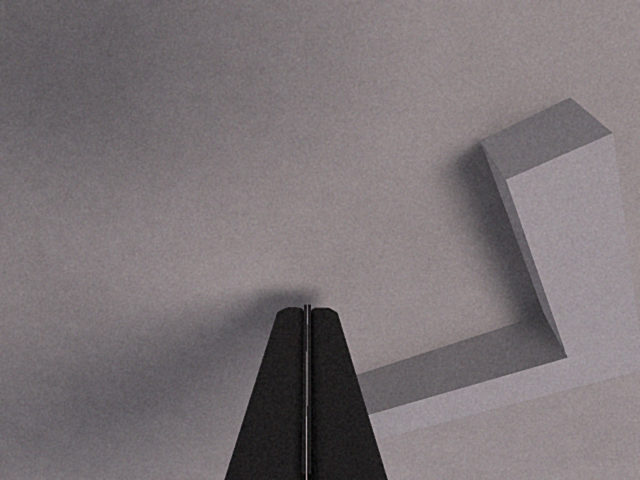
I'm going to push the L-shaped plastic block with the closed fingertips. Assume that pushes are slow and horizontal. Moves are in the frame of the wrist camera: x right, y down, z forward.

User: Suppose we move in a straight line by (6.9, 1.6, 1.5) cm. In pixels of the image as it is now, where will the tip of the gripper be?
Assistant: (552, 364)

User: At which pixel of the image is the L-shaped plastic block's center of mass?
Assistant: (515, 326)

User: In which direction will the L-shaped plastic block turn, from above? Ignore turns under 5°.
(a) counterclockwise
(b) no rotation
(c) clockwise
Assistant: a

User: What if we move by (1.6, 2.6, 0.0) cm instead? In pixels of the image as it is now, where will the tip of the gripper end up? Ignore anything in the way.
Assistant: (372, 424)

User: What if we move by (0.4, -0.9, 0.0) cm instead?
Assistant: (323, 281)

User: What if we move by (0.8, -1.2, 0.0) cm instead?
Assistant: (340, 271)
